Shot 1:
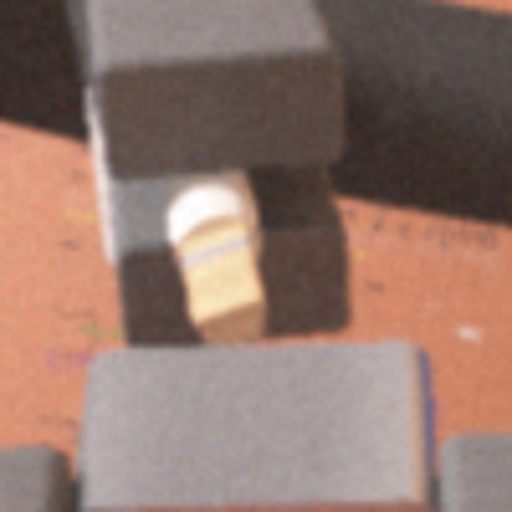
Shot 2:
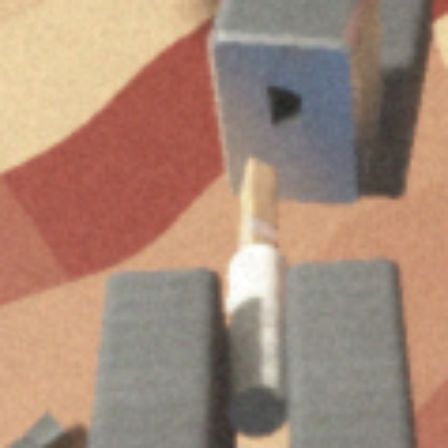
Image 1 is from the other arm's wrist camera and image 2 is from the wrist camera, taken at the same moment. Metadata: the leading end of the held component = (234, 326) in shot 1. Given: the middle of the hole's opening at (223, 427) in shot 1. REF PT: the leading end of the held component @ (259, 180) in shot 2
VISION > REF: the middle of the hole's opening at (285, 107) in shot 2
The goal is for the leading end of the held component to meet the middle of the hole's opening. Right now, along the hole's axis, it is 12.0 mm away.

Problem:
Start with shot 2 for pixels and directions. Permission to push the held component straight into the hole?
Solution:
No. Swing the held component's rear end 9° left and 10° farther from the camera, pivoting on its leading end. Turn it 15° counterclockwise, as seen from its rear end. Shift the held component 1 mm right and 1 mm closer to the camera. Then slide it straight in.
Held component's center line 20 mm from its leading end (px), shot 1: (215, 231)
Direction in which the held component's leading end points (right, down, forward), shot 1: [0.15, 0.52, -0.84]
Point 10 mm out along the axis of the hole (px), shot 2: (270, 165)
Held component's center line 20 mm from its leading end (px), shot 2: (259, 296)
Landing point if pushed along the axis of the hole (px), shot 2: (277, 110)
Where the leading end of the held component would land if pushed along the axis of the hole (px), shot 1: (230, 417)
